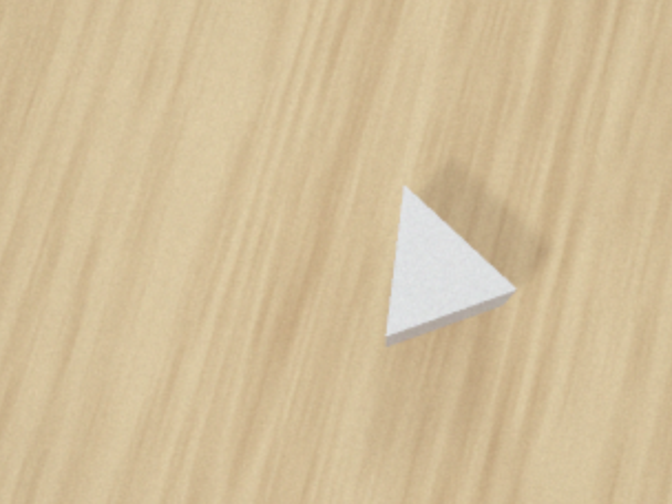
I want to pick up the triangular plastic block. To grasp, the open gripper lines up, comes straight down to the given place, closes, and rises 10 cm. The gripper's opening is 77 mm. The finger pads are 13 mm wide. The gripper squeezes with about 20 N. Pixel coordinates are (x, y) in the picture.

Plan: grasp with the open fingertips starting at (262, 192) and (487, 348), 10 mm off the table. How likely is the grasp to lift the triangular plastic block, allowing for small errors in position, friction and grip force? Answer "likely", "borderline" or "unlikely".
borderline
